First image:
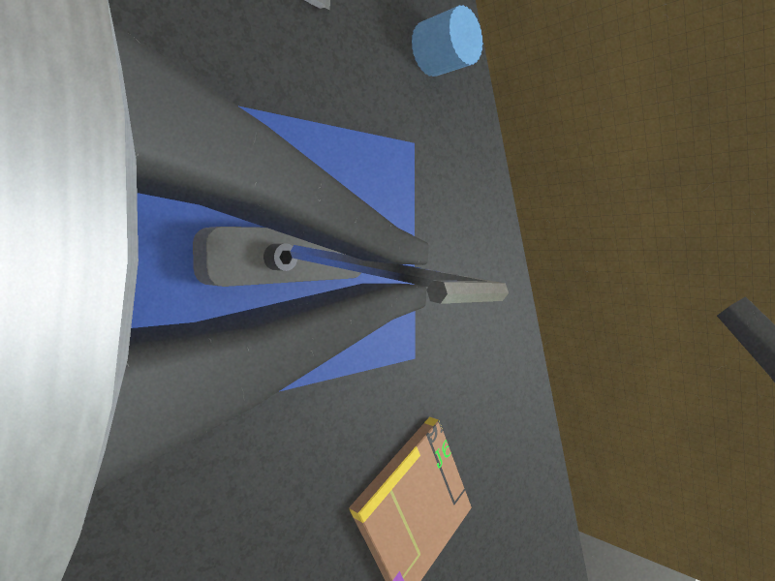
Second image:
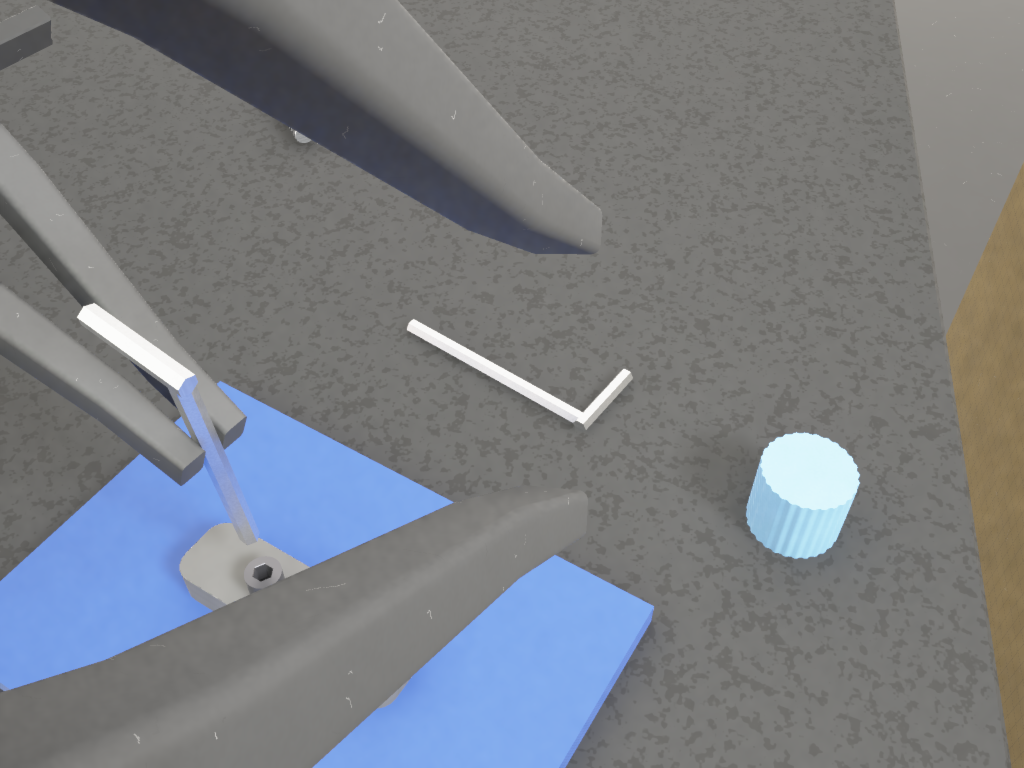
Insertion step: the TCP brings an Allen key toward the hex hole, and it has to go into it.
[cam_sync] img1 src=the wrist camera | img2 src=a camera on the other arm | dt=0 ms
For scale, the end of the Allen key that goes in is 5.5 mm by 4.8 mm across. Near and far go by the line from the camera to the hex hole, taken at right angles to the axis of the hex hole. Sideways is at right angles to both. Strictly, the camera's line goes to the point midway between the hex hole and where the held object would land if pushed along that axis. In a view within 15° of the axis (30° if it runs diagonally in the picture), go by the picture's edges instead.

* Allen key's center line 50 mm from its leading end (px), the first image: [406, 273]

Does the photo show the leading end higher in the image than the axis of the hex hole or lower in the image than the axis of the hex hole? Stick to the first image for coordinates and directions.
higher

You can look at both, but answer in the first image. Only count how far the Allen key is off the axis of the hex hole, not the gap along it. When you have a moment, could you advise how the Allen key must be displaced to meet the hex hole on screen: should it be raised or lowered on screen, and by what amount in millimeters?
Lowered, 2.1 mm
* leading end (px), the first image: [295, 251]

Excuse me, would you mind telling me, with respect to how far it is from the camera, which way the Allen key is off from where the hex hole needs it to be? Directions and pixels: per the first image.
Too near the camera

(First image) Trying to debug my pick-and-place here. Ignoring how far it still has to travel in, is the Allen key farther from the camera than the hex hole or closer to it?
Closer

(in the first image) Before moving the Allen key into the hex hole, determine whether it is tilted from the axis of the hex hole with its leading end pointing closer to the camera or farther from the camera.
closer

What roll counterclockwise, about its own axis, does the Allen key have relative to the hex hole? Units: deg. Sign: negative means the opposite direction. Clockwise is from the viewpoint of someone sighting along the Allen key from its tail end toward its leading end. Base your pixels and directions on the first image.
-4.4
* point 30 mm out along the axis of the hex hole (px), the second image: [242, 509]
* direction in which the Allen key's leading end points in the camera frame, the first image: [-0.77, -0.16, 0.61]
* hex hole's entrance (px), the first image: [286, 257]
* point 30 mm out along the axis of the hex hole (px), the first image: [335, 258]
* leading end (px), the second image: [250, 536]
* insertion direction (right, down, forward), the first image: [-0.70, -0.04, 0.71]
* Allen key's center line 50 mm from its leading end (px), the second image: [209, 447]
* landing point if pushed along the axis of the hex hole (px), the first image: [277, 251]
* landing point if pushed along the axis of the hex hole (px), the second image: [257, 560]
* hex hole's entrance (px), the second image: [262, 572]

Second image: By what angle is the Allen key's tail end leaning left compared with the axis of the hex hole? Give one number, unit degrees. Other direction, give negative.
2.7

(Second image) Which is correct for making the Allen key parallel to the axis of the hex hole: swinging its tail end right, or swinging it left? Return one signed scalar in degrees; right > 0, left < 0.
2.7
